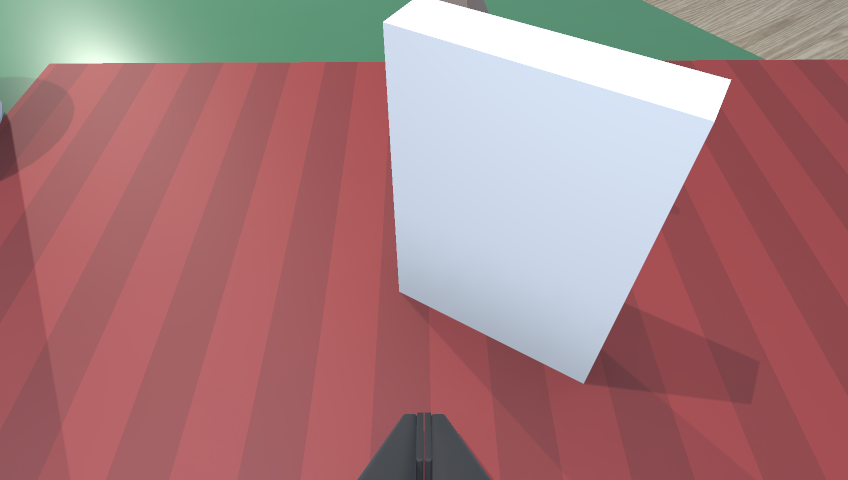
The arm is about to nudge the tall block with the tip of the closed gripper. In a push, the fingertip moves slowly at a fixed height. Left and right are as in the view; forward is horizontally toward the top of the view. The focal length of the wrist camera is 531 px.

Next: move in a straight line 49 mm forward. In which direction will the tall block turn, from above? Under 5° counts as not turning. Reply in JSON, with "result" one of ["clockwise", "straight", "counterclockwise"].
{"result": "clockwise"}

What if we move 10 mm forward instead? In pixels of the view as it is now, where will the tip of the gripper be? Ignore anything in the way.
(423, 383)
